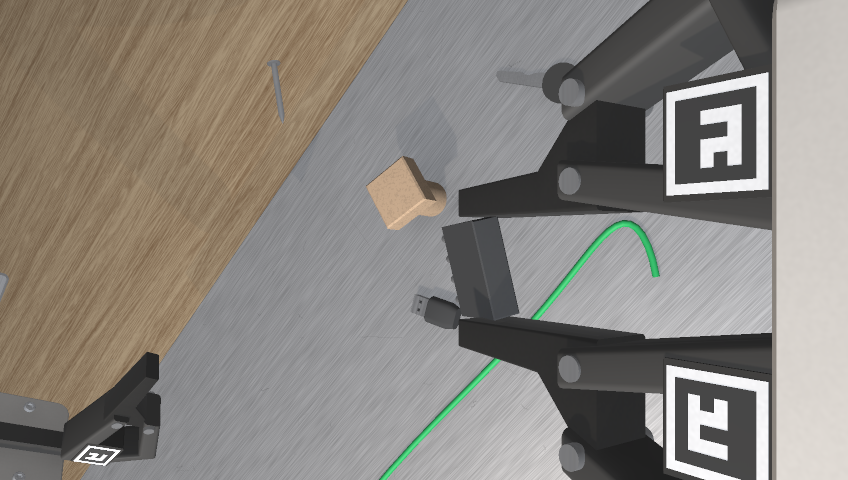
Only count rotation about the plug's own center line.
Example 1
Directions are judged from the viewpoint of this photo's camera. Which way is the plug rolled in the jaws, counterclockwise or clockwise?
Counterclockwise
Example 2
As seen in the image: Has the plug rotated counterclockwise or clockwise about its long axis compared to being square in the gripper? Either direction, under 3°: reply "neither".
Counterclockwise
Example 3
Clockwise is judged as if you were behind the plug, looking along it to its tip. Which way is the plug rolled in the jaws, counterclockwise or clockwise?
Counterclockwise
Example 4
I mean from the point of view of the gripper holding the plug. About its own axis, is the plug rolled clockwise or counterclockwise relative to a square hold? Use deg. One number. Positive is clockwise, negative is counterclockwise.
-13
